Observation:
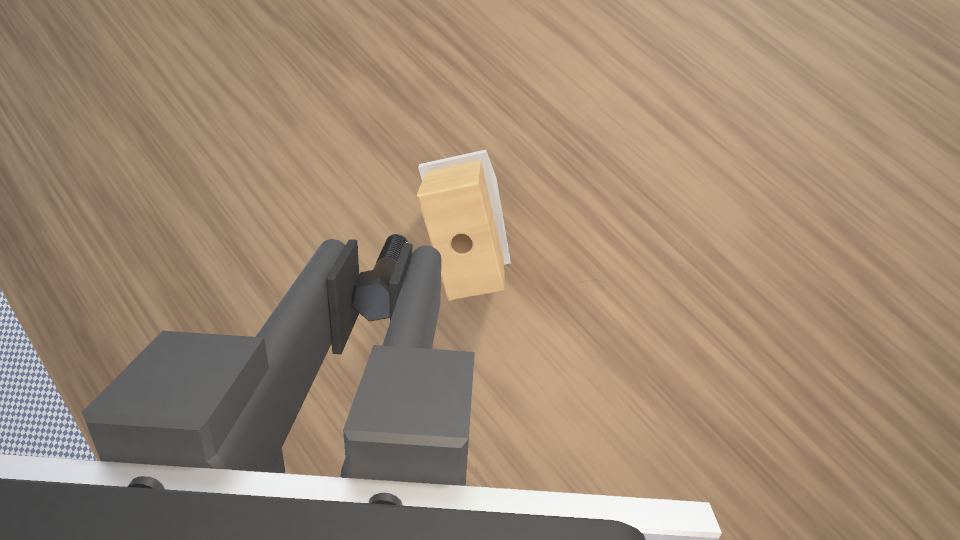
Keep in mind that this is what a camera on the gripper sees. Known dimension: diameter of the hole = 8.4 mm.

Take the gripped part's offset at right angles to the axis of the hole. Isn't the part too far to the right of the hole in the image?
No
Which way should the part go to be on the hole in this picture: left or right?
right
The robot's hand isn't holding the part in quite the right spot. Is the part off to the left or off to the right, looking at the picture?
It's off to the left.
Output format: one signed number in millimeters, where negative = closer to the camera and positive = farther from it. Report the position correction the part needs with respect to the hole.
5.3
